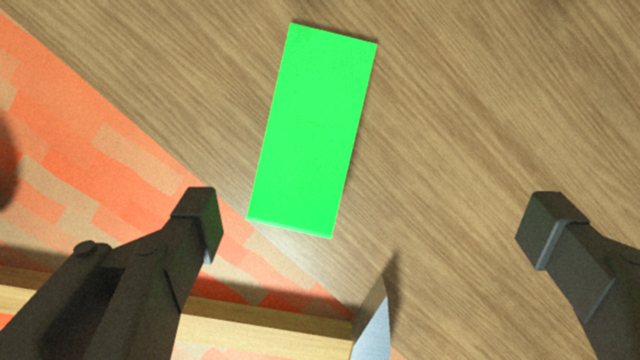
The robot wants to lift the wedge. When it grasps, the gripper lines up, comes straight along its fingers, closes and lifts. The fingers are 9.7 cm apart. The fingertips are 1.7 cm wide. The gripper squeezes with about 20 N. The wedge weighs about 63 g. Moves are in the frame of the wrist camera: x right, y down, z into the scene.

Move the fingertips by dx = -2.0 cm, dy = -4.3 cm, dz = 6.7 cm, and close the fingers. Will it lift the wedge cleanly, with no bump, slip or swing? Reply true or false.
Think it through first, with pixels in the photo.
Open fingertips: [219, 117] and [406, 118]
Their height above the table: 0.9 cm
Way in: clear.
The fingers overlap it by 1.2 cm from their tips.
Width at the pads: 4.9 cm
Once gripped, the pads press on it about 20° from head-on.
Weight: about 63 g
Center of mass: [306, 155]
The pads can hold that.
Answer: true

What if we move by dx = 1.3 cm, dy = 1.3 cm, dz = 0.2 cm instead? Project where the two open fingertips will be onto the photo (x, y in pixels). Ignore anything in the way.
[261, 248] and [558, 253]

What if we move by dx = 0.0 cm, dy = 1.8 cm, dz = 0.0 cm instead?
[220, 266] and [521, 271]
